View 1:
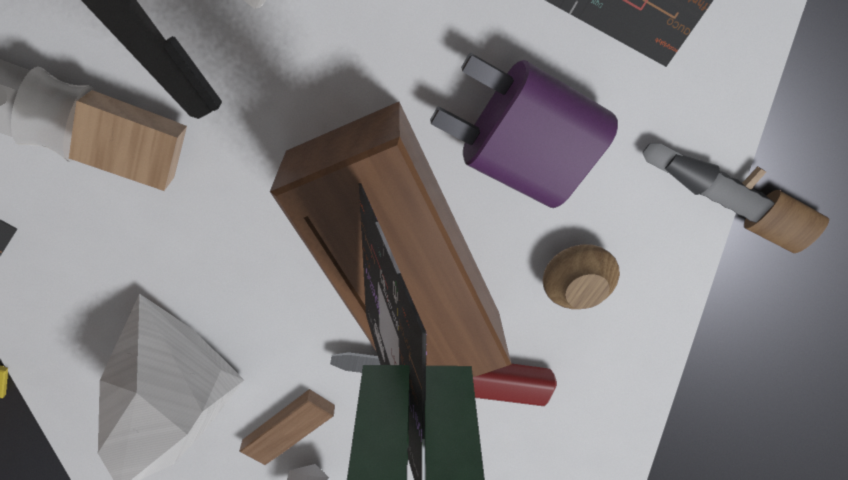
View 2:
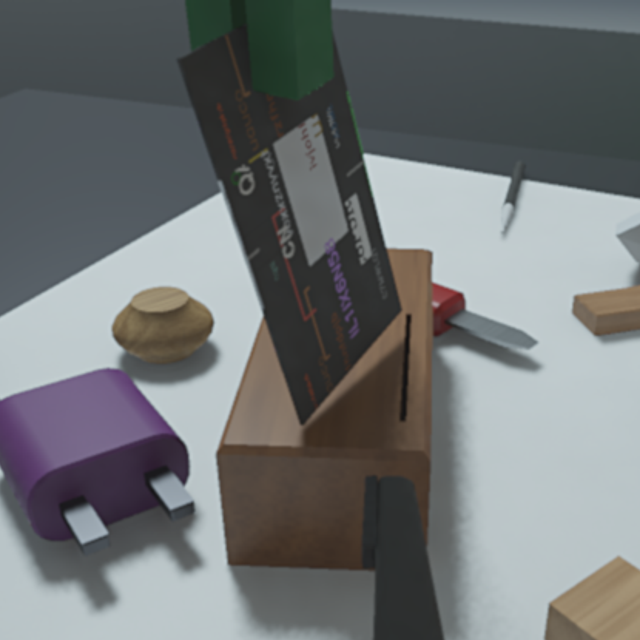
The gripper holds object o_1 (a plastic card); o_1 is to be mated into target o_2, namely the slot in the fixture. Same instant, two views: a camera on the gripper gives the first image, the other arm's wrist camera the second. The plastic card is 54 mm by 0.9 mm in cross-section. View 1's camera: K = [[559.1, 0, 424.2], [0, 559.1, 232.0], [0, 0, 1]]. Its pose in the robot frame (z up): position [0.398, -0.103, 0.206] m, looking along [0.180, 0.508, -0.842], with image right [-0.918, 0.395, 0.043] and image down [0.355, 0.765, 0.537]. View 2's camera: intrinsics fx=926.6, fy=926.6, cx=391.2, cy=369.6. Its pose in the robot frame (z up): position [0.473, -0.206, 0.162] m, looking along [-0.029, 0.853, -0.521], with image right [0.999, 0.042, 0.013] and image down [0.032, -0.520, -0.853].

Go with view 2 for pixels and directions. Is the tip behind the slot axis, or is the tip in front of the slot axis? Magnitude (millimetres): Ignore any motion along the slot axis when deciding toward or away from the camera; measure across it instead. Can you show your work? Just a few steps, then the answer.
View 2: tip at (355, 363), slot at (406, 362)
View 1: tip at (363, 252), slot at (342, 273)
Let g be the gap along the axis, d the offset away from view 2's camera, and s the offset to the right in view 2
s ≈ -13.1 mm
In view 2 it looks -0.6 mm out along the axis: 0.86 g + 0.51 d + 0.02 s = -0.6
In view 1 it looks 6.6 mm across the axis (right is positive): 0.6 d - 0.8 s = 6.6
Solving: g = 3.4 mm, d = -6.5 mm
Final answer: in front, 6.5 mm
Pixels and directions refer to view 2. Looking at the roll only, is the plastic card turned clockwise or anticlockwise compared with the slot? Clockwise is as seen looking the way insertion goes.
clockwise
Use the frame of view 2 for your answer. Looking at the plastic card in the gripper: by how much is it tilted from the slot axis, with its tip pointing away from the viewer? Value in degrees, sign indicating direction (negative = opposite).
0
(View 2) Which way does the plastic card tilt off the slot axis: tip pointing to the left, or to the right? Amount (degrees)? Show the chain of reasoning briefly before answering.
Tip at (355, 363)
50 mm back along its center line: (302, 180)
If it were straight, that would be at (353, 175)
The difference has a component of 51.5 px to the left
At about 4.39 px/mm, that's 51.5 / 4.39 = 11.7 mm
Its back end leans asin(11.7 / 50) = 14° that way, so its tip points to the right
Final answer: right, 14°
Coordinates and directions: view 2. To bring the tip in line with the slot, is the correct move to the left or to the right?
right
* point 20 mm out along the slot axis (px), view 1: (337, 308)
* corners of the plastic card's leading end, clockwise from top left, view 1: (358, 186), (361, 186), (367, 311), (365, 311)
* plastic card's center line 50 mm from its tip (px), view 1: (391, 335)
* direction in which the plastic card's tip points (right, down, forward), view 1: [-0.26, -0.44, 0.86]
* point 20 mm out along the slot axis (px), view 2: (407, 294)
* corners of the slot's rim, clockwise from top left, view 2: (405, 314), (411, 314), (406, 420), (399, 420)
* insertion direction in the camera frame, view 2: [-0.01, 0.85, 0.52]
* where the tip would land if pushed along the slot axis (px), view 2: (355, 375)
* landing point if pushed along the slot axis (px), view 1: (364, 247)
